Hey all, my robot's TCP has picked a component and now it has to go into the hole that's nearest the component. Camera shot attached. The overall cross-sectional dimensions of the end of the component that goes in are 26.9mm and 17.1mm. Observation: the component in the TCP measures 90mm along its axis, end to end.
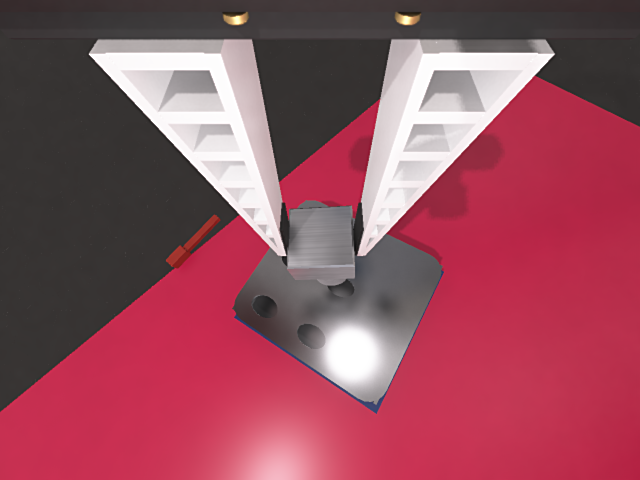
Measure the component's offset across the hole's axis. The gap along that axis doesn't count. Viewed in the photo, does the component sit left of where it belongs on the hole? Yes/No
Yes
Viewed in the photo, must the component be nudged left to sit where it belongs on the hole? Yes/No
No
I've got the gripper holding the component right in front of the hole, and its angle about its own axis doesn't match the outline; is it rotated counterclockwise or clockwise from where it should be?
It's rotated 31° counterclockwise from where it should be.
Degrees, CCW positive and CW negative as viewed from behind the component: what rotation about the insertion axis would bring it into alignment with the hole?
-31°
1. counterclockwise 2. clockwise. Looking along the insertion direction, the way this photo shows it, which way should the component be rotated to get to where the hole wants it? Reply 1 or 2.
2
